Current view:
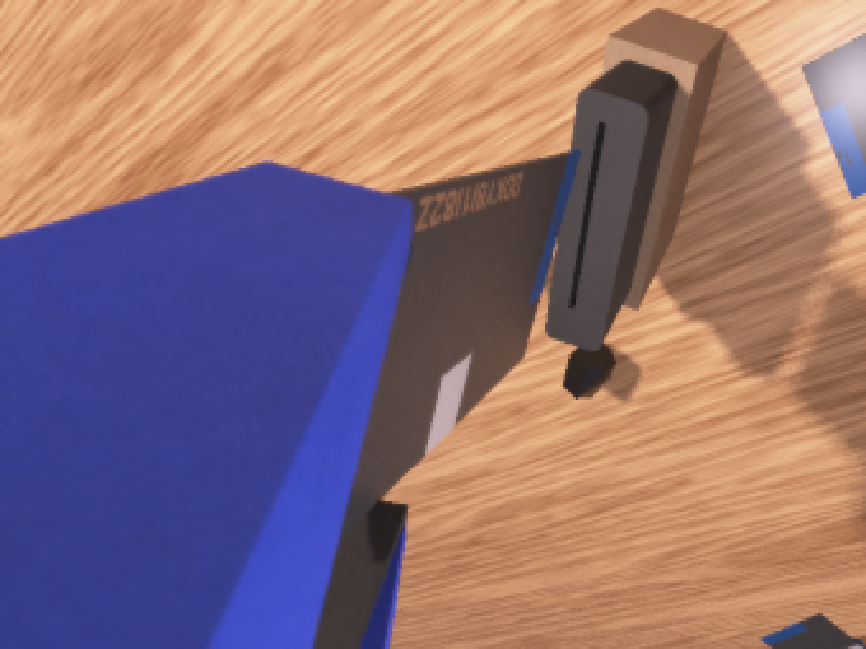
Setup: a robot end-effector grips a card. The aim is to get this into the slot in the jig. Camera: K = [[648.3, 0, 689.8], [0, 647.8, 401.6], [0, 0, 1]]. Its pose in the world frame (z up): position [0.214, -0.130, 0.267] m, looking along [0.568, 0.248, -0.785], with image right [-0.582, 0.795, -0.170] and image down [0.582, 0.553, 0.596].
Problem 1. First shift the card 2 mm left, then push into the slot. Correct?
Not yet. That move goes the wrong way. Tilt the card's back end 2° left and 12° toward the bottom of the picture, pivoting on its tip. Turn it 4° counterclockwise, as seen from its back end. Move the card 2 mm right. Then guide it straight in.

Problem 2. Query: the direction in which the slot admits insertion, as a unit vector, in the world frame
[0.00, 0.00, -1.00]

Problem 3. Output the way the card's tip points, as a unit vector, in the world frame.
[0.20, 0.09, -0.98]

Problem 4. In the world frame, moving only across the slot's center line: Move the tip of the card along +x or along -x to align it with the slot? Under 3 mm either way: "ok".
ok

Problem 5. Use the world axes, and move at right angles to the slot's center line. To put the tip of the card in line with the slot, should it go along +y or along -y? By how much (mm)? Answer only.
+y, 1 mm
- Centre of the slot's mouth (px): (585, 224)
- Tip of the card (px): (549, 261)
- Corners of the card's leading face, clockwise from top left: (576, 155), (580, 157), (525, 353), (522, 351)
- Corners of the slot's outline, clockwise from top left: (598, 123), (605, 125), (574, 308), (568, 306)
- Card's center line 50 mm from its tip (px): (455, 324)
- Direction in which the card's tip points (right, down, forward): [0.13, -0.42, 0.90]
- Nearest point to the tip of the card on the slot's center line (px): (555, 263)
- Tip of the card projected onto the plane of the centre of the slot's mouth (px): (579, 222)
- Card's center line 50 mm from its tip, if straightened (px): (455, 378)
